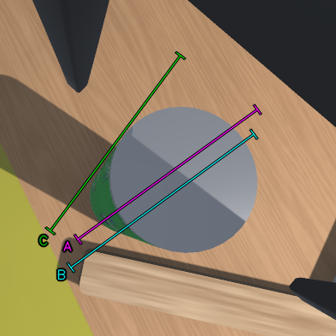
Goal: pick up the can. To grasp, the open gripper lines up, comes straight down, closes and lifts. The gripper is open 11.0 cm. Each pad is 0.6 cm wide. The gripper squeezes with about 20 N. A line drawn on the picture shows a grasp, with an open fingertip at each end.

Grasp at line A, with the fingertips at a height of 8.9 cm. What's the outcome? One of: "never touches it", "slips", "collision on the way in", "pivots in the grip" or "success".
success
